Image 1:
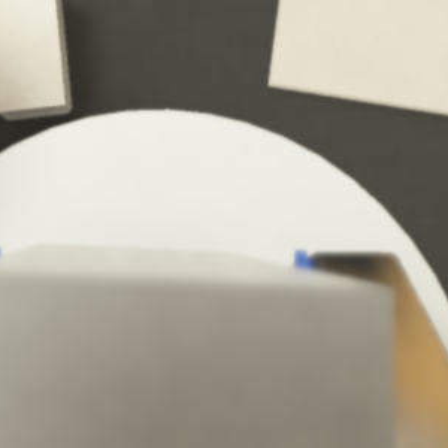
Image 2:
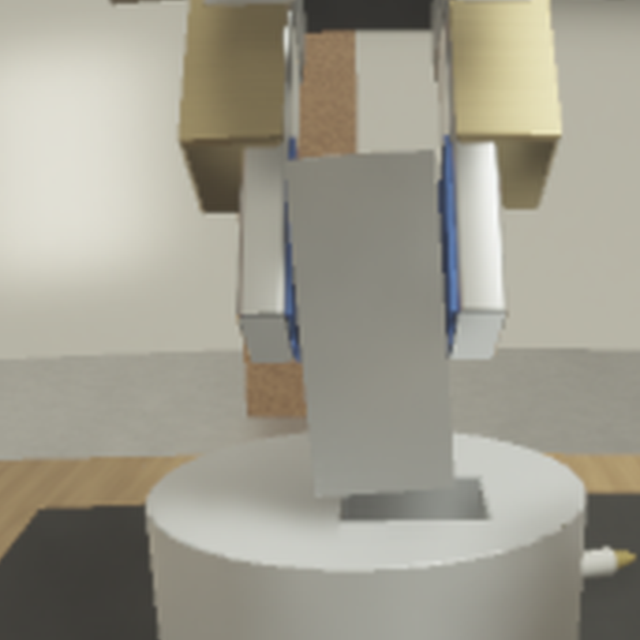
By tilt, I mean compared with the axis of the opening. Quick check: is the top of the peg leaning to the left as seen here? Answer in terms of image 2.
Yes.
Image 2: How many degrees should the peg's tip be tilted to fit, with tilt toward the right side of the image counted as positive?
-4°
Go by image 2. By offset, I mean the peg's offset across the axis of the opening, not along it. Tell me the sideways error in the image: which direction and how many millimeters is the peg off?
Left, 5.2 mm
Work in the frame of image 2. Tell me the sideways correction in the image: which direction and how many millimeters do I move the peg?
Right, 5.2 mm
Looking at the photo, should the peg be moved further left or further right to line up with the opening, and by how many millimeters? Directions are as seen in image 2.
Further right, 5.2 mm
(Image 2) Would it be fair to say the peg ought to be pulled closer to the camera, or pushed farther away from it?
pushed
